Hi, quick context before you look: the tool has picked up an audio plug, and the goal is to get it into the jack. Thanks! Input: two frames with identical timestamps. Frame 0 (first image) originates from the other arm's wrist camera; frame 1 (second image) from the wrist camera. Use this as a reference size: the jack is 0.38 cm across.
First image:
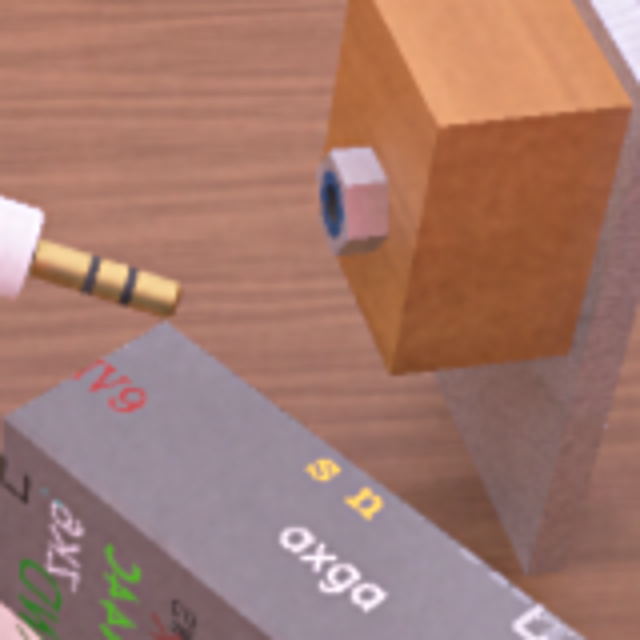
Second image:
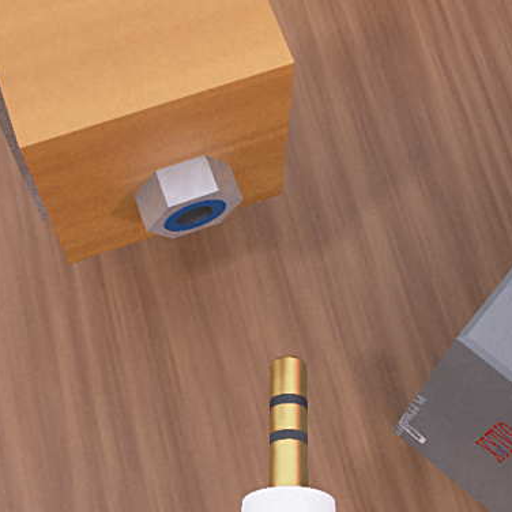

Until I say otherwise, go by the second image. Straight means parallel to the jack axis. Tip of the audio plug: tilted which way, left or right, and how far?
19° to the right

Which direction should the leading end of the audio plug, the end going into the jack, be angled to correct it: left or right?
left

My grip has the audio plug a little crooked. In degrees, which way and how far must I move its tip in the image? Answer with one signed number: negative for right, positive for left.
19°

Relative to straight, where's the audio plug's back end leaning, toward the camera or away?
It's leaning toward the camera.

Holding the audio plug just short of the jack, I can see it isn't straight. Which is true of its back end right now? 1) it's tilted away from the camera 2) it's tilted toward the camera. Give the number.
2

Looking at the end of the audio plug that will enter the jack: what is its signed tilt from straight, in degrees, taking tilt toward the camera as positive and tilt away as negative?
-16°

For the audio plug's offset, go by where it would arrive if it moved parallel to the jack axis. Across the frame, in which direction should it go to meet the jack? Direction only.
left

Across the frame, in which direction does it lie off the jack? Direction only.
right

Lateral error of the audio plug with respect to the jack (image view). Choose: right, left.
Right

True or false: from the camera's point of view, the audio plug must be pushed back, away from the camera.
False
